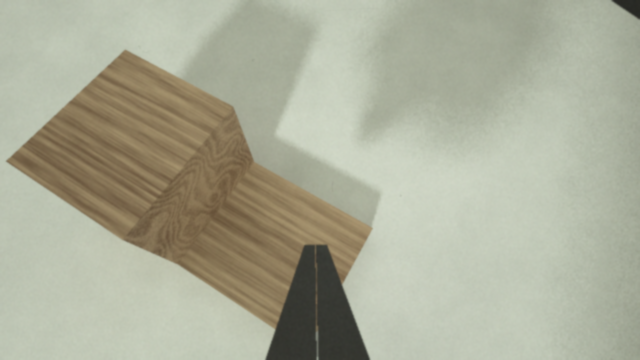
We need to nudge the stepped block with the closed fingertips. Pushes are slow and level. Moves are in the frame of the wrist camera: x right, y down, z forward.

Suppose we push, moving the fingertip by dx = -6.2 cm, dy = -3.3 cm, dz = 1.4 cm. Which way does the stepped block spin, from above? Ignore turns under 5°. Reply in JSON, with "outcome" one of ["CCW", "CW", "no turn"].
{"outcome": "no turn"}

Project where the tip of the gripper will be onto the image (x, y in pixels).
[156, 160]

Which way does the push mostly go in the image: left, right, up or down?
left

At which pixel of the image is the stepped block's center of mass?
[187, 187]

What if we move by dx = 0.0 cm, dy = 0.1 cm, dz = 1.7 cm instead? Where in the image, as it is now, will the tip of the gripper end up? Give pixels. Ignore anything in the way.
[316, 245]

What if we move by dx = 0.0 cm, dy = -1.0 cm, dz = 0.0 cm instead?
[315, 225]

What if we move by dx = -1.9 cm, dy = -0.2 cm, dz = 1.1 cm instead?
[265, 240]
